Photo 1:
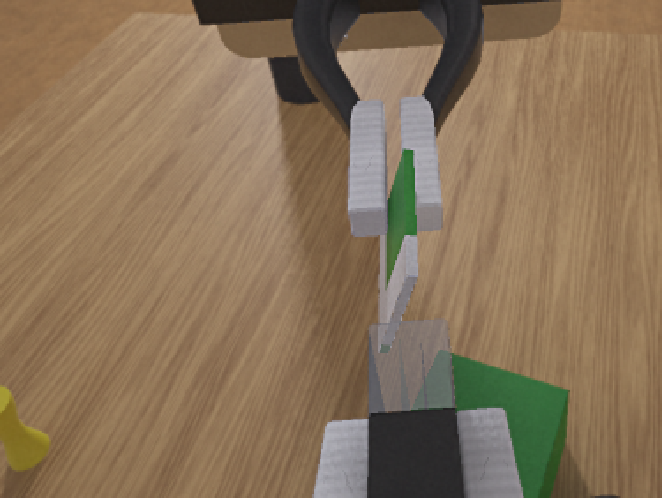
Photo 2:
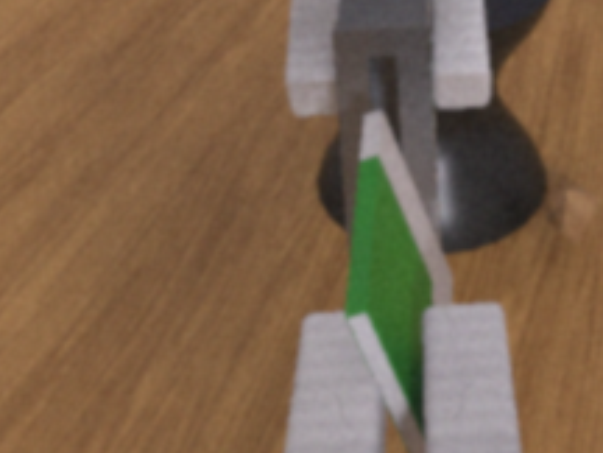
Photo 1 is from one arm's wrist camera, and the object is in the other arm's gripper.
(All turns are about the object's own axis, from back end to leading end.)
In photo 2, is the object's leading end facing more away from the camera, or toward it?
away
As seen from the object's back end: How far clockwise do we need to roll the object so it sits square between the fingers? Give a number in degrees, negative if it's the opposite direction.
17
